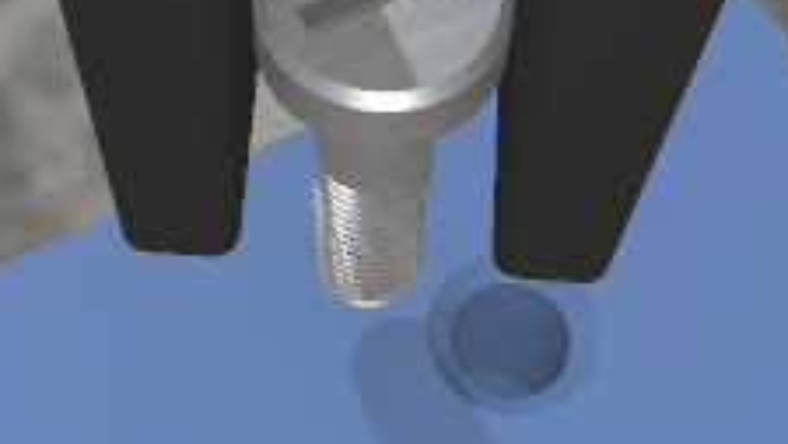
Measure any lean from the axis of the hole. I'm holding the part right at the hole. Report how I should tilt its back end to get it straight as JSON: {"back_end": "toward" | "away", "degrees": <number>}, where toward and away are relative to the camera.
{"back_end": "toward", "degrees": 2}
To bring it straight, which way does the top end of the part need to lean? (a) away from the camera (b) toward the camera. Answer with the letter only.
b
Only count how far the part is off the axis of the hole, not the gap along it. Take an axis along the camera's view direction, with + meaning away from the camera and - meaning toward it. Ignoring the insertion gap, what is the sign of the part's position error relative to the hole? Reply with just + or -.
+
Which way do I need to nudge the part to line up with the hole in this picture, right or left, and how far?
Right, 8.7 mm
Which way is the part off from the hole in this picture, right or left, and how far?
Left, 8.7 mm
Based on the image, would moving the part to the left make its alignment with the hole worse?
Yes
